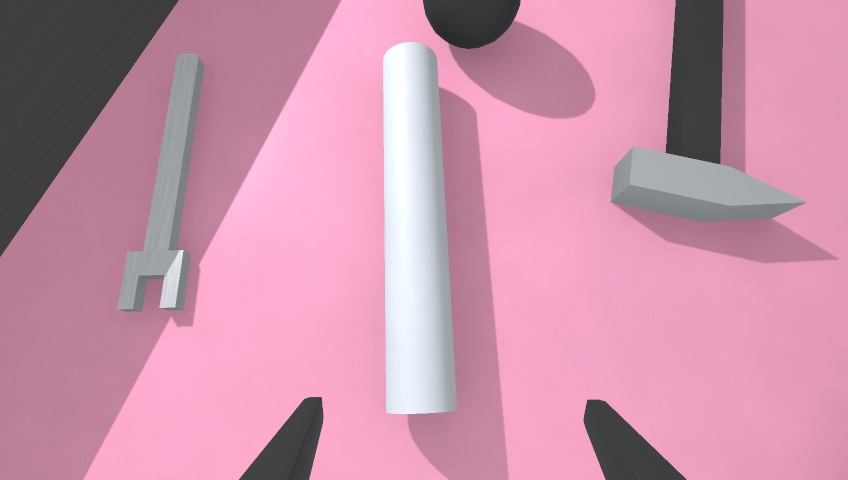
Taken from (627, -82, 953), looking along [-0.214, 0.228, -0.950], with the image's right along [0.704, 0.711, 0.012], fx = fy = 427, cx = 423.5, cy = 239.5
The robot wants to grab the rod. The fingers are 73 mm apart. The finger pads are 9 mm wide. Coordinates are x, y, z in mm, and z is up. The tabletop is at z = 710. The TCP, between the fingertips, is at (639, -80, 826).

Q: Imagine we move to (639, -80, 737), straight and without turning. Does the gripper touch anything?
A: No.

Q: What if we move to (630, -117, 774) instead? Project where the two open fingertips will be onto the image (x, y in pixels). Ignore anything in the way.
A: (262, 453) and (454, 454)

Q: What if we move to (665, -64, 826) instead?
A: (430, 433) and (696, 436)

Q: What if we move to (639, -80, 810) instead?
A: (333, 404) and (566, 406)

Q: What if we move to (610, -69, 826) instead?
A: (286, 304) and (531, 307)

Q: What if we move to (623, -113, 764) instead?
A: (267, 427) and (446, 429)

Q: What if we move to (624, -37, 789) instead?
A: (401, 288) and (588, 290)

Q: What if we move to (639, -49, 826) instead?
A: (403, 327) and (650, 330)

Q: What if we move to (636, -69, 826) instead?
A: (345, 367) and (600, 369)
